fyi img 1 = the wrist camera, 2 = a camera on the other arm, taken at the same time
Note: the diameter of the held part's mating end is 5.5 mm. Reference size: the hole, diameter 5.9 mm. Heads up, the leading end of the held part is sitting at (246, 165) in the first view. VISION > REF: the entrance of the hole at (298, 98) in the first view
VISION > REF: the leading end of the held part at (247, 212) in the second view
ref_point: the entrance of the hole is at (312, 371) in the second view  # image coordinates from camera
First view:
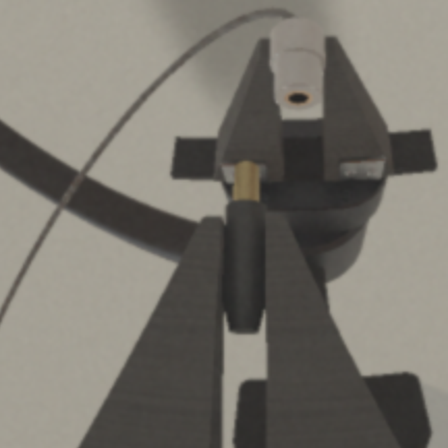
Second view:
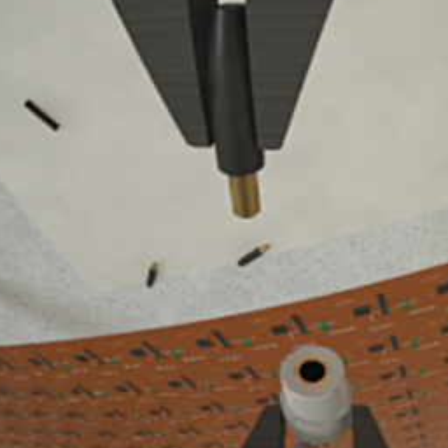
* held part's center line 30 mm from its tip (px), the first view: (244, 289)
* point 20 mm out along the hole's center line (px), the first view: (299, 160)
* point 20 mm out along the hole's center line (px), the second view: (304, 317)
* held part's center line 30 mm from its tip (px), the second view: (231, 61)
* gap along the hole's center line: 30 mm
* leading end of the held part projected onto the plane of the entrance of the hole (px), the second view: (267, 307)
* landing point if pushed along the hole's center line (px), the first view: (252, 63)
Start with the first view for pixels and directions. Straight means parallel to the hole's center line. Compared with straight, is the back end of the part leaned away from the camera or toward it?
Toward the camera
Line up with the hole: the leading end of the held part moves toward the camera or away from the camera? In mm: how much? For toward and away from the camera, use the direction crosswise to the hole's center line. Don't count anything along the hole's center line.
away, 16 mm
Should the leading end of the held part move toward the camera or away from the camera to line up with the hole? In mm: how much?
away, 16 mm
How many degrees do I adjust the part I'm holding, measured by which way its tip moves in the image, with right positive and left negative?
2°
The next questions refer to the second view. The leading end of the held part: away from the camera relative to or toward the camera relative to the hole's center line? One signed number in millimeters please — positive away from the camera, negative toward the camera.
19
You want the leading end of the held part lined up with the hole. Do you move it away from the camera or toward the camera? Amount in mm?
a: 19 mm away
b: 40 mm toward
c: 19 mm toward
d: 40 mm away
c
